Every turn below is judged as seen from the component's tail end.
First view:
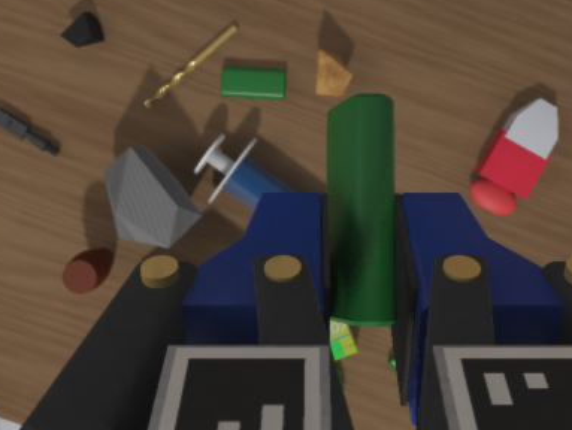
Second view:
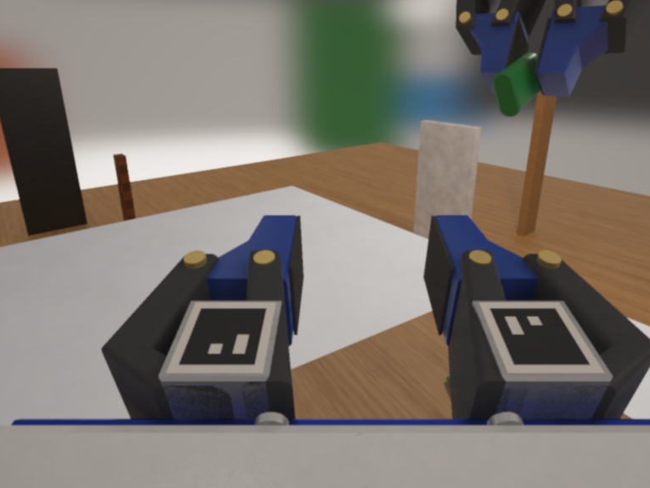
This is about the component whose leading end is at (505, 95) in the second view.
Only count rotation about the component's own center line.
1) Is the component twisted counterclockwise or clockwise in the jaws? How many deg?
Clockwise, 18°
